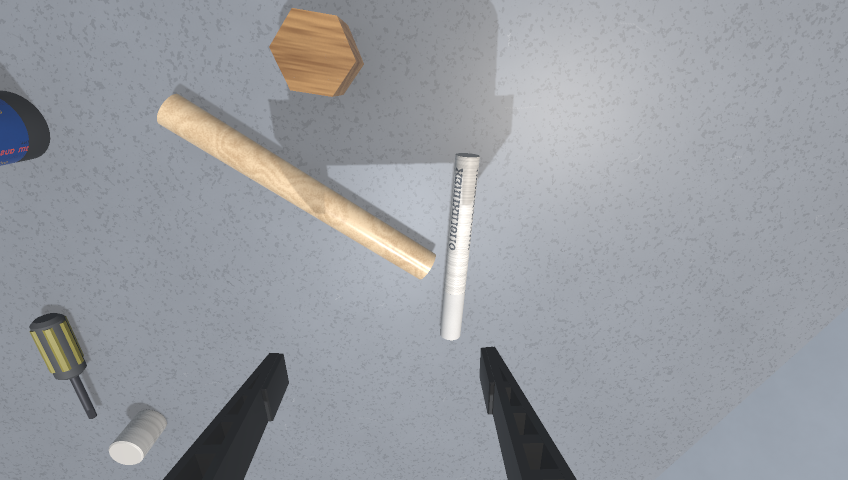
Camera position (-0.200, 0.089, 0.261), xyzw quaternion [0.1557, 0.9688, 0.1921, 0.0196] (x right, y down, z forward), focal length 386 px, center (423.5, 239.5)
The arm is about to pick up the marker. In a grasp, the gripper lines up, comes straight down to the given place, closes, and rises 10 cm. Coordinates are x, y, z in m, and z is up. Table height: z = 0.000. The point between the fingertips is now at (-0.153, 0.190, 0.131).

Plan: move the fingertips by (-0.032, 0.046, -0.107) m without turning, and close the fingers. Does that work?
No.

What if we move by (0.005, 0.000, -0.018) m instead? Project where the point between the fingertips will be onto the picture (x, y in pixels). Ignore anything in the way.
(376, 341)

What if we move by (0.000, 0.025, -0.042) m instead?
(405, 347)
